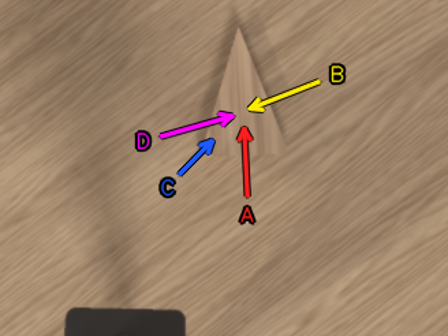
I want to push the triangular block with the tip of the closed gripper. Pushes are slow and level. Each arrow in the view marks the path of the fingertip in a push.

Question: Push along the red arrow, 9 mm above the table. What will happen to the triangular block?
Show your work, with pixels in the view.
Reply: The push goes from [247, 195] to [244, 128].
In the view, it goes mostly up.
The center of mass is at [241, 112].
The push's line passes through the center of mass.
Pushing up, through the center of mass, slides it with almost no turn.
Answer: It slides along with almost no turn.
